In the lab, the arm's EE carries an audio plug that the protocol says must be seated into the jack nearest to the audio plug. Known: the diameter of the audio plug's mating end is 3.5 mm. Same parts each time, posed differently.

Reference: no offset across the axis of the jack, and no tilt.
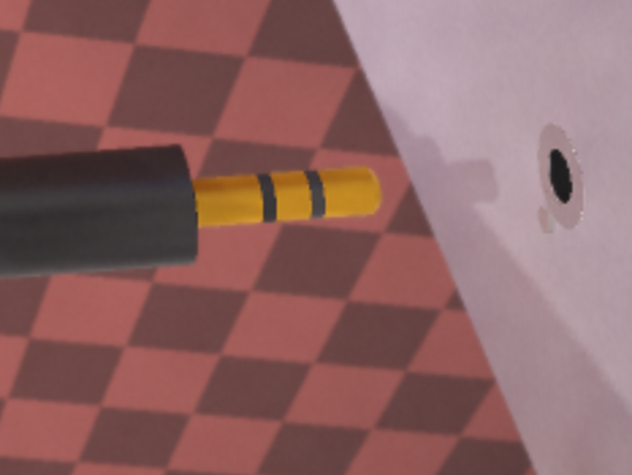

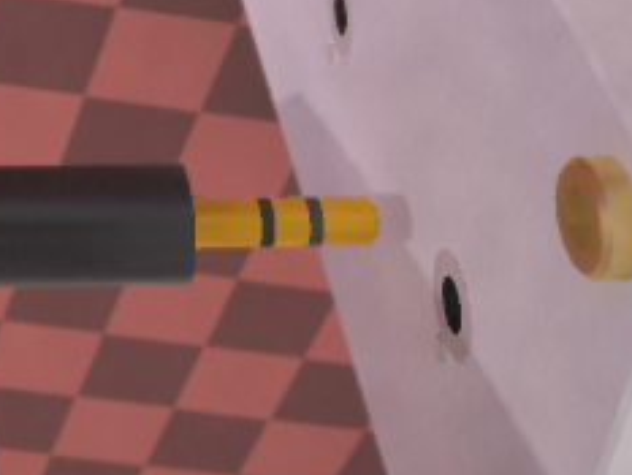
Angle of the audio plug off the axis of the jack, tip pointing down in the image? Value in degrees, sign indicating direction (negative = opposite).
1
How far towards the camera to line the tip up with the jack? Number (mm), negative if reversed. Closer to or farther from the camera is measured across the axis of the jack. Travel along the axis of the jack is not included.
4.5
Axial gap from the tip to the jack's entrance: 3.3 mm

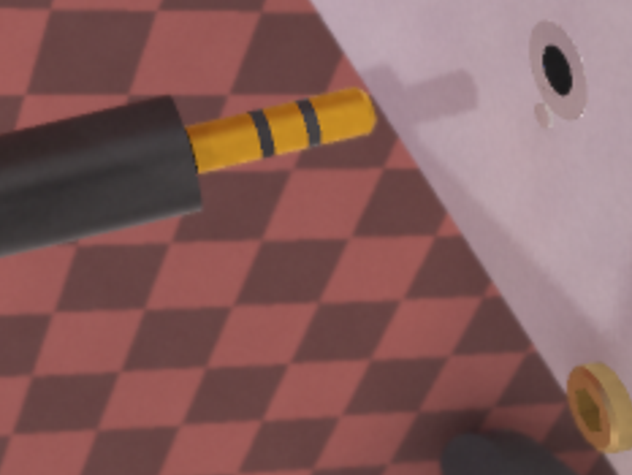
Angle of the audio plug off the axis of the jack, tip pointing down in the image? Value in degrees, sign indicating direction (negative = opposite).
-2
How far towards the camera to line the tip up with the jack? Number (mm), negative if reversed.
-1.7
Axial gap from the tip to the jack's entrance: 15.8 mm

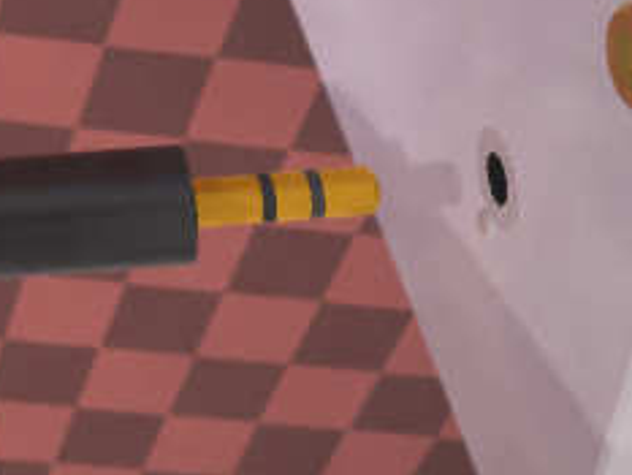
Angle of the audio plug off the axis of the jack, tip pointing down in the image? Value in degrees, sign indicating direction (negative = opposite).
0
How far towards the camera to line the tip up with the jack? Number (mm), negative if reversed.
0.1
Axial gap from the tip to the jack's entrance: 8.9 mm

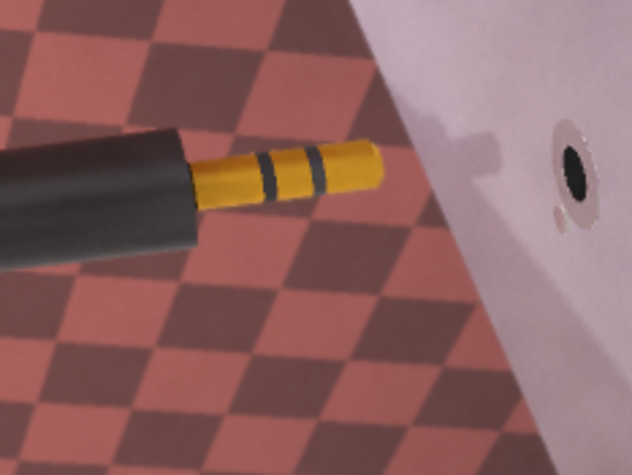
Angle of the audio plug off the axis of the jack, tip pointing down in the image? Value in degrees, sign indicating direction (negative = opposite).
-2
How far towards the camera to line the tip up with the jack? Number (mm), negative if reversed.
2.0
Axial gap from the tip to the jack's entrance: 12.8 mm
